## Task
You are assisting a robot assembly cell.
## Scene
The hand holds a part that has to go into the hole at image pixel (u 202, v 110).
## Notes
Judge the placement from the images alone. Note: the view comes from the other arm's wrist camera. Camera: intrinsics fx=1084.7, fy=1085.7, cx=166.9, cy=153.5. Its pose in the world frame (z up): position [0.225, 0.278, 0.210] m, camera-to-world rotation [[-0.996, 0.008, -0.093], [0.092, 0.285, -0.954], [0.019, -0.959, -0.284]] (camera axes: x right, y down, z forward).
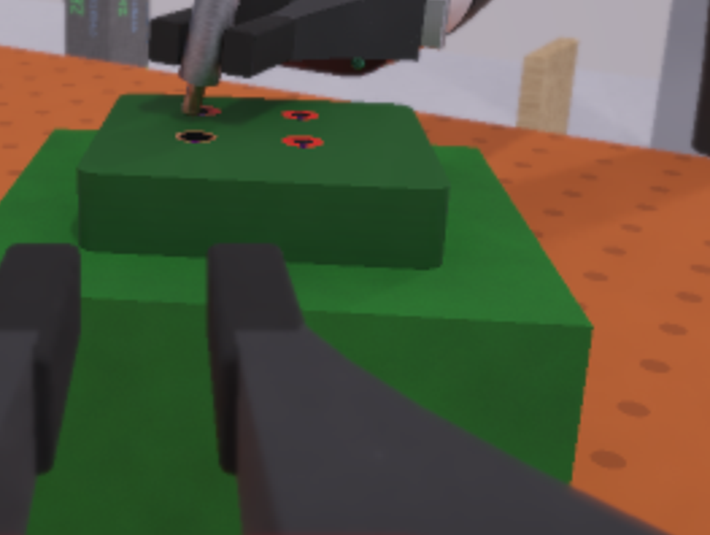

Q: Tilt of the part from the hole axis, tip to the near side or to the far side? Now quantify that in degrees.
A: far side, 4.7°
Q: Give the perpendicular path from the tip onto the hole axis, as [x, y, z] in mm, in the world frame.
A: [-5.2, -12.1, 0.0]
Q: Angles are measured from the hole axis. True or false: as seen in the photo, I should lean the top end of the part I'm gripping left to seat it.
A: True
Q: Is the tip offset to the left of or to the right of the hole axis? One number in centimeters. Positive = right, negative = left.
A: -0.37
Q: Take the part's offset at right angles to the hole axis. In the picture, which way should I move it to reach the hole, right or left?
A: right
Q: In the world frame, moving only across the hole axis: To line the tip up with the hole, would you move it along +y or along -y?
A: -y
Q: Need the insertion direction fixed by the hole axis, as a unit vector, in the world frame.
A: [0.00, 0.00, -1.00]
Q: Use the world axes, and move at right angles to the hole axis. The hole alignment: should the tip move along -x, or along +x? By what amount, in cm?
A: -x, 0.52 cm
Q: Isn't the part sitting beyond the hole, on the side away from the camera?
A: No
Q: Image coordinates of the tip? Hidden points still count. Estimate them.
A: [190, 114]
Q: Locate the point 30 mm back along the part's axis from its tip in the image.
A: [212, 16]
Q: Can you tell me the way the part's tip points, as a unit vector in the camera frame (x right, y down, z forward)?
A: [-0.21, 0.91, 0.36]
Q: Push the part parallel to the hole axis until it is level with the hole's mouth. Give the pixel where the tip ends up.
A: [190, 121]
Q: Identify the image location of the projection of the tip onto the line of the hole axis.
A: [202, 104]
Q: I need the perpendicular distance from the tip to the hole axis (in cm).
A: 1.32 cm
